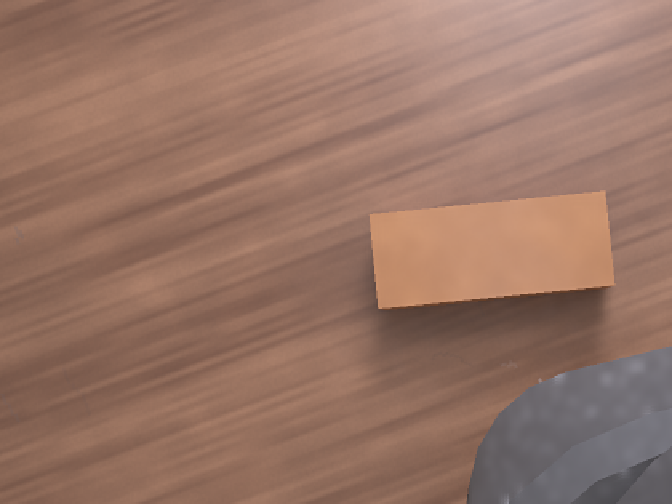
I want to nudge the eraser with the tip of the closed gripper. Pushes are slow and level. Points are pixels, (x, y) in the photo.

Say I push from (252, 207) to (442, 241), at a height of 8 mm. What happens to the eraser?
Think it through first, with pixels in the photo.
In the photo, it goes mostly right.
The center of mass is at (491, 252).
The push's line passes through the center of mass.
Pushing right, through the center of mass, slides it with almost no turn.
Answer: It slides along with almost no turn.
